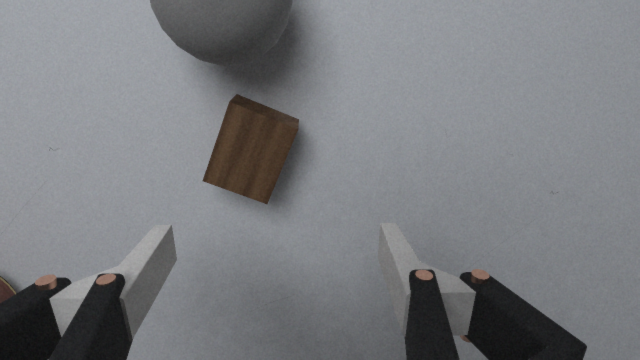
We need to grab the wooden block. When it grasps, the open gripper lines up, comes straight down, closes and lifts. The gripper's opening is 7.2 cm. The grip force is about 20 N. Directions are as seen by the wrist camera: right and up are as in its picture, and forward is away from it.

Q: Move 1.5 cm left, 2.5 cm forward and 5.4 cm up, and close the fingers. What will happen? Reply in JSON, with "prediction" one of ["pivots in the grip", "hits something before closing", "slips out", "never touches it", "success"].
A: {"prediction": "slips out"}

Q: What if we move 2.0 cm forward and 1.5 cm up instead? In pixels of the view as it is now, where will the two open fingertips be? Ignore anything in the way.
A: (193, 198) and (371, 197)

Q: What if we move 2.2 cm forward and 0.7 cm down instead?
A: (193, 250) and (369, 249)
